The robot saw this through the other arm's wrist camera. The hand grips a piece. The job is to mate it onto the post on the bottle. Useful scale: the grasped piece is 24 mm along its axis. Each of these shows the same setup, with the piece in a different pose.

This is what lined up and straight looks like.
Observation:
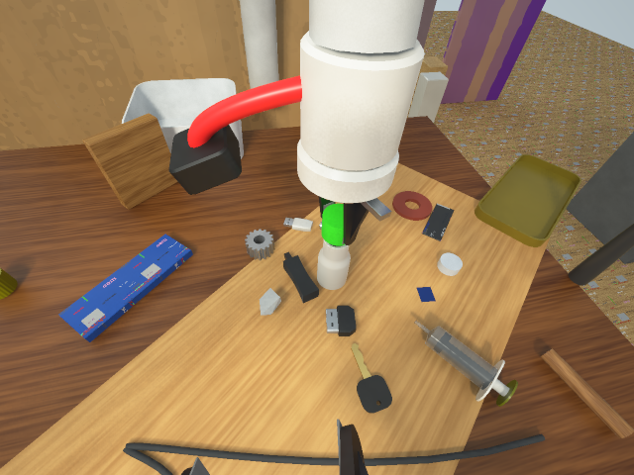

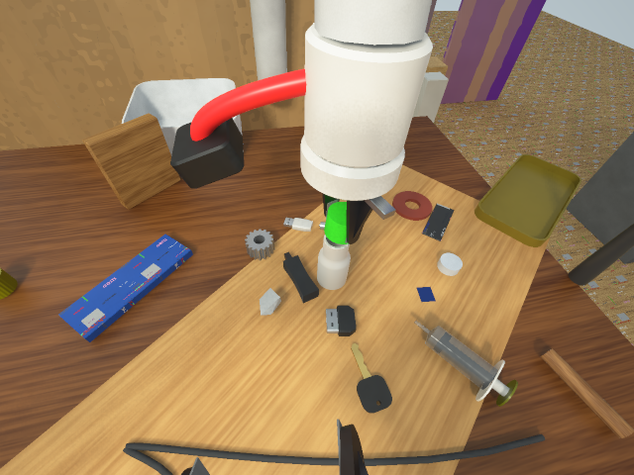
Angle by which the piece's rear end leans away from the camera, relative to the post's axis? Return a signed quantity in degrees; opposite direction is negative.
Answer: 3.1
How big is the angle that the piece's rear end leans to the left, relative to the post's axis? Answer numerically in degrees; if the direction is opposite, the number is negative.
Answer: -4.4
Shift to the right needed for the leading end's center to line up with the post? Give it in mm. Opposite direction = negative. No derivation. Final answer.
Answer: -2.6
